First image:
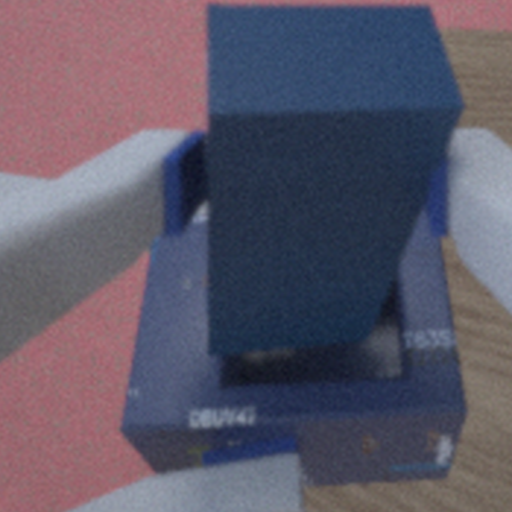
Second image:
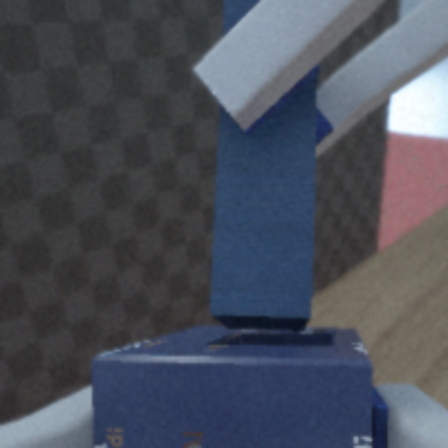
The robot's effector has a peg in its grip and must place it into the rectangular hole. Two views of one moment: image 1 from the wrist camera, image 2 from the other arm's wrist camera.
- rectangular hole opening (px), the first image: (315, 320)
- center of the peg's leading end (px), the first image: (285, 301)
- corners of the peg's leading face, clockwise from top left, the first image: (206, 264), (353, 254), (367, 340), (207, 356)
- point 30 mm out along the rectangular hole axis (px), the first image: (305, 250)
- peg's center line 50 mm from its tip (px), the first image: (310, 165)
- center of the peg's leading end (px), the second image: (263, 324)
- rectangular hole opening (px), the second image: (279, 336)
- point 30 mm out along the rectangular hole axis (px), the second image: (280, 206)
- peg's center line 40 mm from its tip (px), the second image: (269, 151)
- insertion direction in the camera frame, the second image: [-0.01, 1.00, 0.07]
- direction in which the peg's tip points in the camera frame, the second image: [-0.03, 0.99, -0.10]
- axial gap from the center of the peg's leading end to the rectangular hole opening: 3.3 mm
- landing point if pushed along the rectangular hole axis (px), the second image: (263, 338)
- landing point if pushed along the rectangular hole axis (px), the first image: (286, 308)
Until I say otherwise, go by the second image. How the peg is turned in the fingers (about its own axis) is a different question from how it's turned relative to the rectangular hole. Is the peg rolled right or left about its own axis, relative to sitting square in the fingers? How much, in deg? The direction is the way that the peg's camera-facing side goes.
right, 9°
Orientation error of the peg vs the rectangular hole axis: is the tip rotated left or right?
left
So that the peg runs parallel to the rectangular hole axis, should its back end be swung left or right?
left
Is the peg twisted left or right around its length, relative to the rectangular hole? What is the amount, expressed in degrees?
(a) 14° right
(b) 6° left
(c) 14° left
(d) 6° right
d
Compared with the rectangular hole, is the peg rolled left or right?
right
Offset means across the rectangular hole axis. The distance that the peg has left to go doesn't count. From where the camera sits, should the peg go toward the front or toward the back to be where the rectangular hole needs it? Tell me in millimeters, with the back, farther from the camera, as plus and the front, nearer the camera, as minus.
+5.7 mm
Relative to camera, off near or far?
Near
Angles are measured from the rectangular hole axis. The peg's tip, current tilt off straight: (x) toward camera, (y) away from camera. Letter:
x
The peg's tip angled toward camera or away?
toward
